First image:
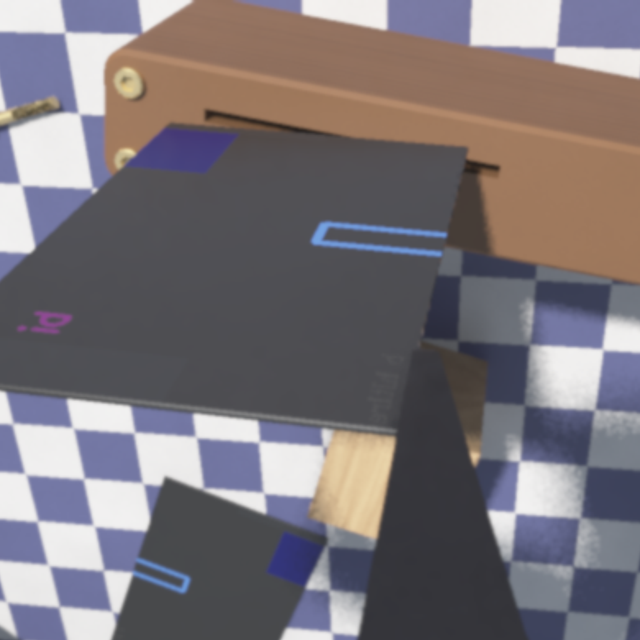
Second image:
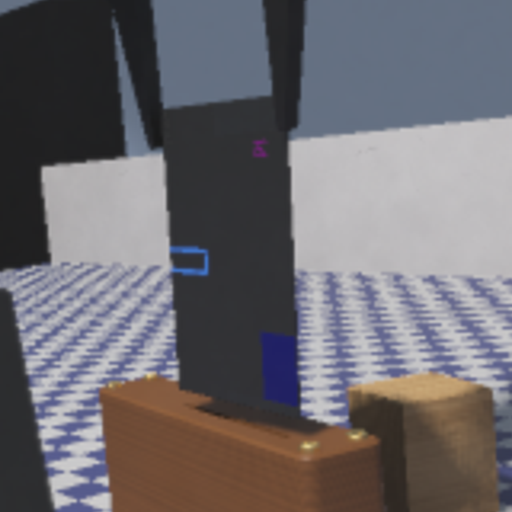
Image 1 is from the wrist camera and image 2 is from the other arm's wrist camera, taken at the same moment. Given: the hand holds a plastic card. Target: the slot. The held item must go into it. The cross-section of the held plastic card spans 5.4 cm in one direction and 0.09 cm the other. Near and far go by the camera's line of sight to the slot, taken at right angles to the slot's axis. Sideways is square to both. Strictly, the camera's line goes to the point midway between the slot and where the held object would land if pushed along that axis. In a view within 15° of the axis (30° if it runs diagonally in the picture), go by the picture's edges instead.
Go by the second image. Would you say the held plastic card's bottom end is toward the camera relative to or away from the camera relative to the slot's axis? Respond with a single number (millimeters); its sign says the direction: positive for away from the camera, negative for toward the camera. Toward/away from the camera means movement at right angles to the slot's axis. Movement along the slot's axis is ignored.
-5.9
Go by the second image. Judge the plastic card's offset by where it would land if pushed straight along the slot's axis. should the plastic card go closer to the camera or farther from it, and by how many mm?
farther from the camera, 5.9 mm
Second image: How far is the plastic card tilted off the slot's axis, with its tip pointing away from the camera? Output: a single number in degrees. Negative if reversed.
0
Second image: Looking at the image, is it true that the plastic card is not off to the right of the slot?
No
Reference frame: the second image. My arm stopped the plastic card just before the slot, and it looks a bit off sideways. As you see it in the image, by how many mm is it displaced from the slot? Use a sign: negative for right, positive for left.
-0.8 mm
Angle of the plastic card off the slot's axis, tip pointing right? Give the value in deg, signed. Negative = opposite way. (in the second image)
-2
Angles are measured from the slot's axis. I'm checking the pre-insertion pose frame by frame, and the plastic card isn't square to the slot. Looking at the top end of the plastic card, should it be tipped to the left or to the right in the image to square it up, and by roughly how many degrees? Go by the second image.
To the left, about 2°
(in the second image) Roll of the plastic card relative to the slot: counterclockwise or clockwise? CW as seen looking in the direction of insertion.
Counterclockwise
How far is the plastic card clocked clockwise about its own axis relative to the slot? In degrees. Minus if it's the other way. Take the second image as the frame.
-7
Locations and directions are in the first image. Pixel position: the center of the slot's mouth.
x=351, y=143
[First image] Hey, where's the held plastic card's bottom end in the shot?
x=317, y=136
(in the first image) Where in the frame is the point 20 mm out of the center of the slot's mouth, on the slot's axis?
x=332, y=181
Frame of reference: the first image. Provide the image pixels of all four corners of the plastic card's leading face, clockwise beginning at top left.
x=177, y=122, x=460, y=145, x=460, y=150, x=178, y=127
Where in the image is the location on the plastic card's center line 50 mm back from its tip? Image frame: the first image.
x=238, y=257
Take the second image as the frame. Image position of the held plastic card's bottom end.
x=235, y=403
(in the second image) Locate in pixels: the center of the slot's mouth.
x=234, y=419
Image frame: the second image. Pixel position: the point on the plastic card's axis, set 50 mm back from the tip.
x=226, y=231
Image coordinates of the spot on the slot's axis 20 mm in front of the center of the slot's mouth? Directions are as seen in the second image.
x=228, y=354
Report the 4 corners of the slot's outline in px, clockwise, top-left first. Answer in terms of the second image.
x=183, y=405, x=190, y=404, x=293, y=436, x=285, y=438
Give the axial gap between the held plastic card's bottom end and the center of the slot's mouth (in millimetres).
6.4 mm
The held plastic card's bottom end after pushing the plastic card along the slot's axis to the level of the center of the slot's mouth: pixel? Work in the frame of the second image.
x=237, y=424
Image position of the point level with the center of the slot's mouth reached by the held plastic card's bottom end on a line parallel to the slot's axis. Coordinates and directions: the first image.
x=323, y=125
